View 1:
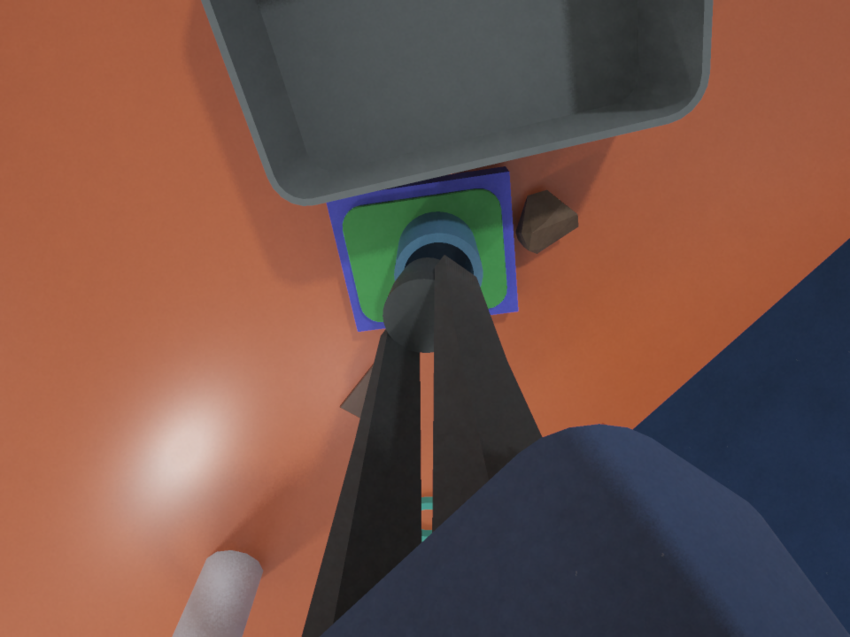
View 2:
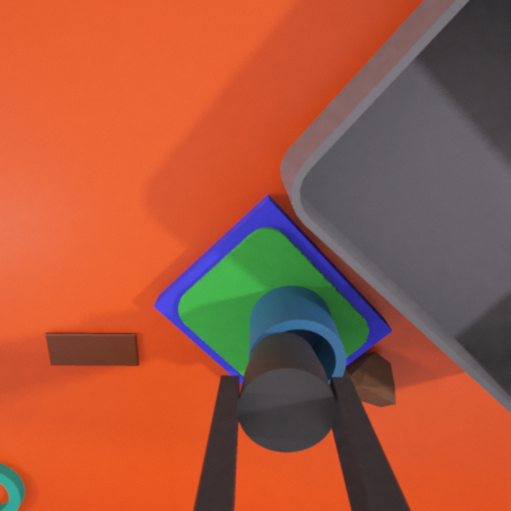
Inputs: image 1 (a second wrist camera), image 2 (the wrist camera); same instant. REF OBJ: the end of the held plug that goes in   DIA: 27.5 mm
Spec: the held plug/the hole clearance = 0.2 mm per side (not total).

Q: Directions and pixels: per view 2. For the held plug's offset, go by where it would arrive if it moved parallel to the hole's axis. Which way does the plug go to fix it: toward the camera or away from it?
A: Away from the camera, 2.1 mm.
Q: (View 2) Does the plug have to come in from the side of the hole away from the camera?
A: No
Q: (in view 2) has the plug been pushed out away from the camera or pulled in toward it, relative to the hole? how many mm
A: pulled in toward the camera, 2.1 mm
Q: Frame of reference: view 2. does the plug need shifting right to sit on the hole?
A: yes
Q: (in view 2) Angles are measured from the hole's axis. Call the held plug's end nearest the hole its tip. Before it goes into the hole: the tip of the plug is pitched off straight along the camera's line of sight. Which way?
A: Away from the lens
